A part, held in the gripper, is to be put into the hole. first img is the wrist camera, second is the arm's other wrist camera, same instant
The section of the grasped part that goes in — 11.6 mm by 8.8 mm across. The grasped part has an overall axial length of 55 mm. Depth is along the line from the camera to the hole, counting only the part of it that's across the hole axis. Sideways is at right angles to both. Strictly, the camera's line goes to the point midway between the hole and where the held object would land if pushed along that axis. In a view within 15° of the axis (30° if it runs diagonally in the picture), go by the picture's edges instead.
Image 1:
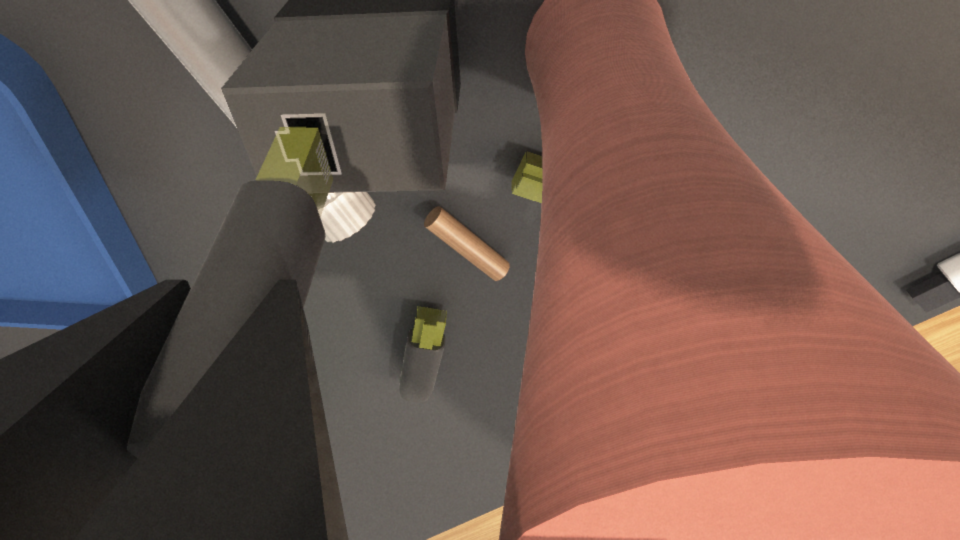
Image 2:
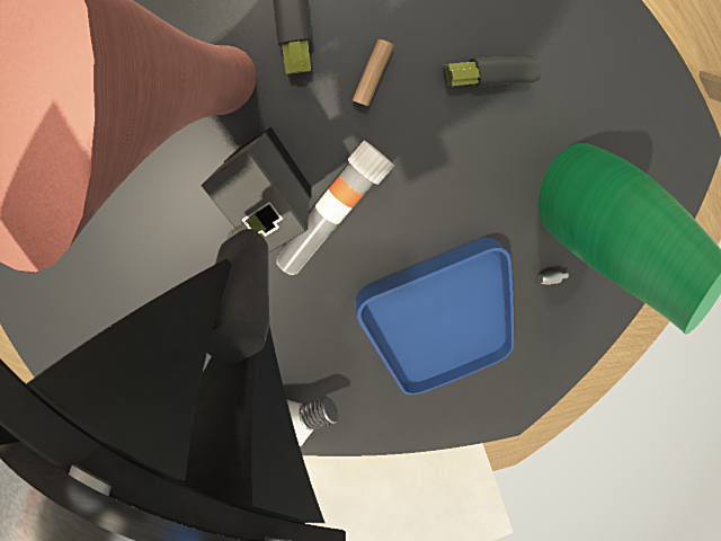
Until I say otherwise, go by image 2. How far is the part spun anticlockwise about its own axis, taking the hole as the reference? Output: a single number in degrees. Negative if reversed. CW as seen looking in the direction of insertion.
-2.7

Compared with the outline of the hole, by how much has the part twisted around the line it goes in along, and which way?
Clockwise, 2.7°.

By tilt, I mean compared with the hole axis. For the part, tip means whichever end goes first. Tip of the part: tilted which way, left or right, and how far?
5.9° to the left

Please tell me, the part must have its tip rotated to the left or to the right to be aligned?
To the right.

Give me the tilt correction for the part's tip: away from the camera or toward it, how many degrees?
Toward the camera, 5.2°

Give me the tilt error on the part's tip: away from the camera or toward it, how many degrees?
Away from the camera, 5.2°

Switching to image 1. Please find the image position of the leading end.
(308, 153)

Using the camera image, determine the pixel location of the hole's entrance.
(312, 145)

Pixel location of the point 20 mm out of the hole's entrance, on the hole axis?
(282, 209)

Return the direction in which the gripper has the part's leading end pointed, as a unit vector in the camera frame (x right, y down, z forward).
[0.06, -0.79, 0.62]

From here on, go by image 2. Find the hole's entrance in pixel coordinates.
(262, 219)

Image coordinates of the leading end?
(246, 229)

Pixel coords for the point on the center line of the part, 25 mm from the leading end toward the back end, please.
(241, 266)

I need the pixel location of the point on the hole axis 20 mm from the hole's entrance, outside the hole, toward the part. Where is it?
(252, 246)

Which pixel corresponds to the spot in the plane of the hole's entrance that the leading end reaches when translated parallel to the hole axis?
(251, 219)

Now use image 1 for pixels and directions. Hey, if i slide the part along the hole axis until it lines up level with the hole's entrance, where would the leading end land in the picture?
(319, 129)
